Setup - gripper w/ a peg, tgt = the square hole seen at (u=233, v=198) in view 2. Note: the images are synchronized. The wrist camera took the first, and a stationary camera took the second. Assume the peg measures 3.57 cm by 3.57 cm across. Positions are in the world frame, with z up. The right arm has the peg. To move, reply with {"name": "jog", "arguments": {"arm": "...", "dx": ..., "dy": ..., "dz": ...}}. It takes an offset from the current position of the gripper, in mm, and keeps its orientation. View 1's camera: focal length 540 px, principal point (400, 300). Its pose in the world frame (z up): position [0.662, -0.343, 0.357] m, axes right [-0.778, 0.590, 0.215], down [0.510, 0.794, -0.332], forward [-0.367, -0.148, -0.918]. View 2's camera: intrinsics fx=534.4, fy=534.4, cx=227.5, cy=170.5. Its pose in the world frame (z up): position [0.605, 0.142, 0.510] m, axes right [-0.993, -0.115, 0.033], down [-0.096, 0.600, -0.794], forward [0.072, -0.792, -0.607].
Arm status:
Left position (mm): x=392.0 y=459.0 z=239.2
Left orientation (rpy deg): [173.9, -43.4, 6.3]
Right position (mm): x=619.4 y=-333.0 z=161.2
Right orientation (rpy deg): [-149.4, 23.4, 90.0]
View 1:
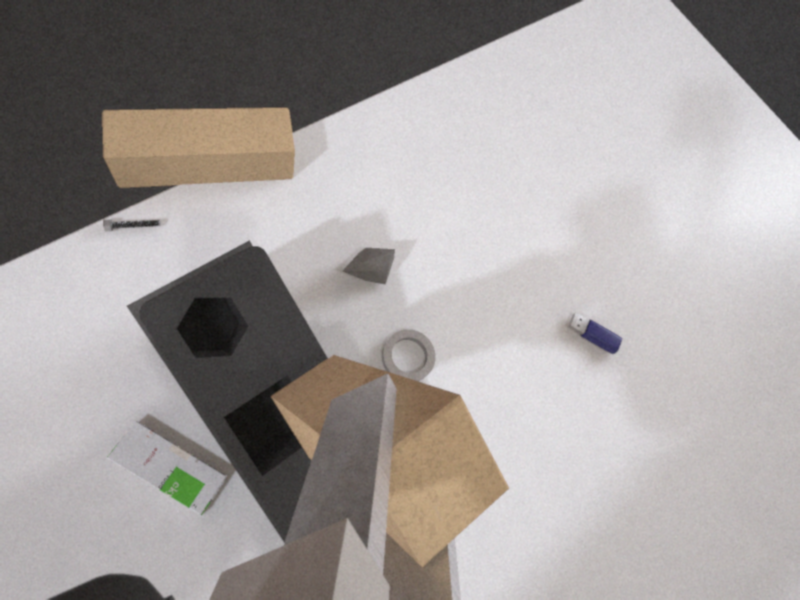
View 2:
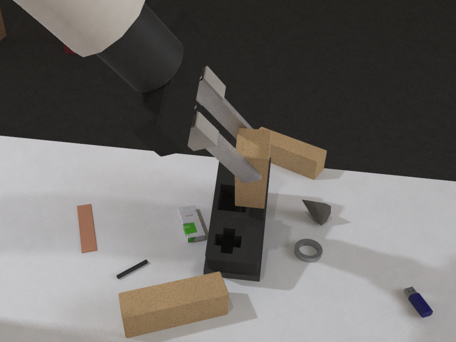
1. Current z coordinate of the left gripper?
239.2

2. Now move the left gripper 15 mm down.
{"name": "jog", "arguments": {"arm": "left", "dx": 0.0, "dy": 0.0, "dz": -15.0}}

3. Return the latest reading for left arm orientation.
[173.9, -43.4, 6.3]
